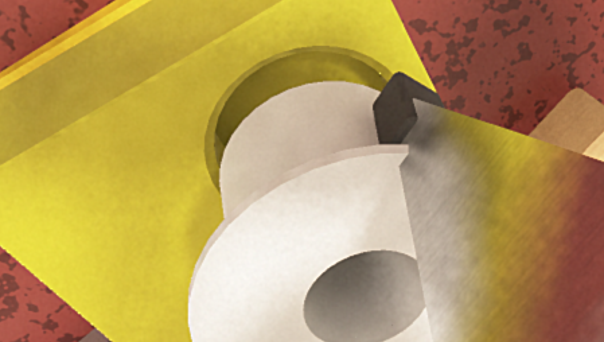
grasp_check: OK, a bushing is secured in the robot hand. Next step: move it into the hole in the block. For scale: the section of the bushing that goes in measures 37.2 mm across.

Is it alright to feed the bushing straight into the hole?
Yes. It's lined up and straight, so guide it straight in.
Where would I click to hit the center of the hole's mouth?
(312, 144)
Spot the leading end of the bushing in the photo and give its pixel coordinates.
(322, 172)
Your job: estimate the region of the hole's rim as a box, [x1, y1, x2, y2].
[215, 56, 404, 220]
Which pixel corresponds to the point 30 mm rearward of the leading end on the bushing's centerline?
(363, 287)
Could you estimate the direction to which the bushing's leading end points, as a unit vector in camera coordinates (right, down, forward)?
[-0.21, -0.51, 0.83]
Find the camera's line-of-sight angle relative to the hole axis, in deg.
34°
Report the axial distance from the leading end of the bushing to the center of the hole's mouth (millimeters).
10 mm
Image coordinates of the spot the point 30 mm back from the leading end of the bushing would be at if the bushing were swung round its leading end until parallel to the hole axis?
(363, 287)
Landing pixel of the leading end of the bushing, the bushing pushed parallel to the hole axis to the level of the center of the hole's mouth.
(312, 144)
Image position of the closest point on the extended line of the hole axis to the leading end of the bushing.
(322, 172)
